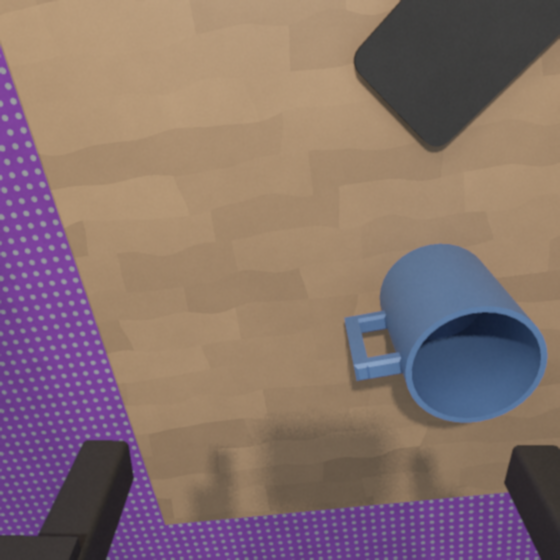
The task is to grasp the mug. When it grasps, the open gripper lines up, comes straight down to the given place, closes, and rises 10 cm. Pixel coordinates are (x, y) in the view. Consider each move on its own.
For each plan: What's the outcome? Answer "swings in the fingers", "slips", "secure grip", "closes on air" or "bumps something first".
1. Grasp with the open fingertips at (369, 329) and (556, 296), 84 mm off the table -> slips
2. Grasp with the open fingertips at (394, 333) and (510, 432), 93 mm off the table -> closes on air
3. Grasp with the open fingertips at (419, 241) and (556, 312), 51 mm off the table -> slips
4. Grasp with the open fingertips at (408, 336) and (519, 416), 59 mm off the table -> bumps something first
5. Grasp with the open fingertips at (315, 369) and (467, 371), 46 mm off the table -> bumps something first
